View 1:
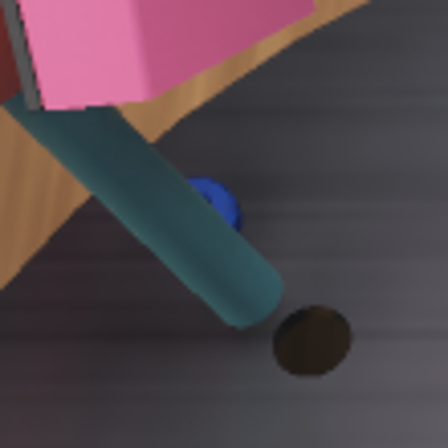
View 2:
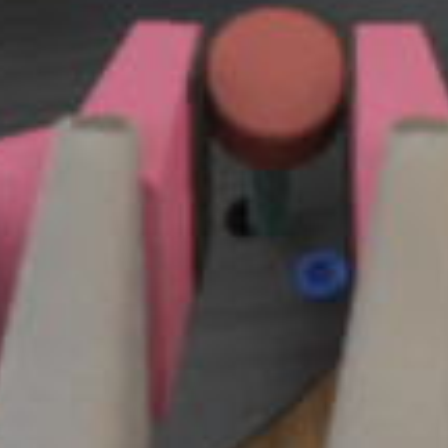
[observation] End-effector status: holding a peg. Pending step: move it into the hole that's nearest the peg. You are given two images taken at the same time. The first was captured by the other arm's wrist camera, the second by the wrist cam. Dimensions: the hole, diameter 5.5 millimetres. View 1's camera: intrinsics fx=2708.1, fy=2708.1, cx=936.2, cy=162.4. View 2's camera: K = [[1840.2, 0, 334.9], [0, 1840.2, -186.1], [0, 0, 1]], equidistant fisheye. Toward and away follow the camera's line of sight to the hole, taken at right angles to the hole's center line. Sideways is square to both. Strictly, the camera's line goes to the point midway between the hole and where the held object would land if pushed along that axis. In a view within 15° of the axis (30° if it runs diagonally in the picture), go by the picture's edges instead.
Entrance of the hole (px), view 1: (312, 341)
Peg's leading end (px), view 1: (252, 298)
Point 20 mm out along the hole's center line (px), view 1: (243, 202)
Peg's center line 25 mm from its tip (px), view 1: (49, 97)
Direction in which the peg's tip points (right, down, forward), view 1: [0.29, 0.53, 0.80]
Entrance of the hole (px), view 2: (246, 217)
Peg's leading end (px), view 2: (270, 219)
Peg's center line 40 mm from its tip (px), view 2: (275, 77)
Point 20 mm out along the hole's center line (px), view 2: (194, 146)
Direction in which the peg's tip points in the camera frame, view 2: [-0.04, 0.54, 0.84]
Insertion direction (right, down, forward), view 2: [0.24, 0.57, 0.78]
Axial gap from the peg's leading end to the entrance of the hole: 3 mm
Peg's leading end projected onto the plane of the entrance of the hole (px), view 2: (276, 228)
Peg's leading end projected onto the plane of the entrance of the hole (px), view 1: (261, 316)
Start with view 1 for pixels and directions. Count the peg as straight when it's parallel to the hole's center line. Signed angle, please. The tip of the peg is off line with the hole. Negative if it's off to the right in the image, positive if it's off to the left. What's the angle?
-12°
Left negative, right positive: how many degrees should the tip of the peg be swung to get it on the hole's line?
-12°
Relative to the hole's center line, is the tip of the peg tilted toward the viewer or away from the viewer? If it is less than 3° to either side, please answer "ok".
Toward
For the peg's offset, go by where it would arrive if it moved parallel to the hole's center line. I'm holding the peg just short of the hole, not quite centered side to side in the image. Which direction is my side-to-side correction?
Rightward.
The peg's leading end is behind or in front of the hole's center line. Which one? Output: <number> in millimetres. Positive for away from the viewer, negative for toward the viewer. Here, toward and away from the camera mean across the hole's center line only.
4
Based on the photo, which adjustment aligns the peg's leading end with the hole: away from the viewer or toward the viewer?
Toward
